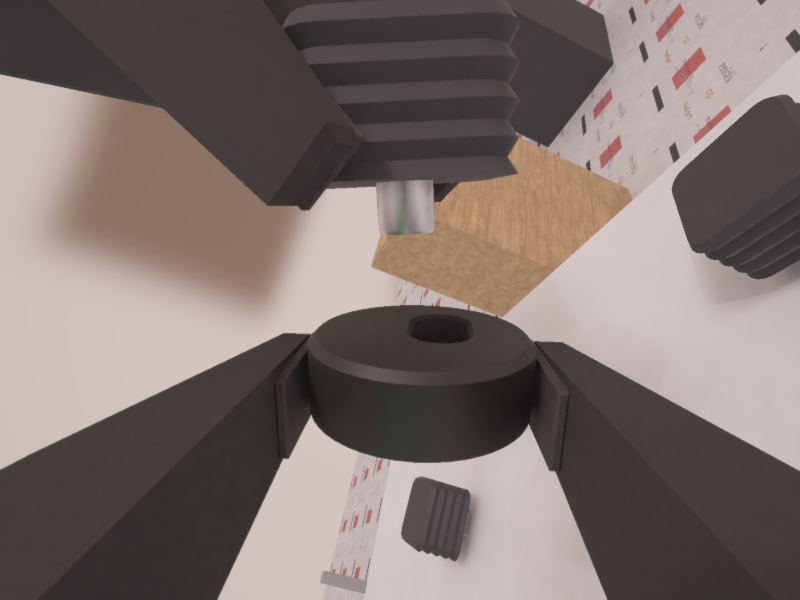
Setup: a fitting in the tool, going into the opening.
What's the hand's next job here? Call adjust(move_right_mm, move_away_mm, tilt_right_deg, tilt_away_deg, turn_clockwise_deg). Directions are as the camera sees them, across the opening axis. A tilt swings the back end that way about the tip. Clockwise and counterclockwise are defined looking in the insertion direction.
adjust(8.7, -0.7, 4, 0, 6)

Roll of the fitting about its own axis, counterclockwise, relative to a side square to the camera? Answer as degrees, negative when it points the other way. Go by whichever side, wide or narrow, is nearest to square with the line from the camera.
1

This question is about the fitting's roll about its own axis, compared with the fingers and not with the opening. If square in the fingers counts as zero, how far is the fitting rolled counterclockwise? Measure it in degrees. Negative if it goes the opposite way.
29

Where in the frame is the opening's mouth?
(440, 327)

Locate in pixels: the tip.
(406, 231)

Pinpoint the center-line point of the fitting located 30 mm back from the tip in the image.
(399, 91)

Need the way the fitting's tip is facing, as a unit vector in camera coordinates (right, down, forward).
[0.05, 0.97, 0.23]

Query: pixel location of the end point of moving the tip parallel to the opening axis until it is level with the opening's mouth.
(404, 325)

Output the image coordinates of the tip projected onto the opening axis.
(443, 232)
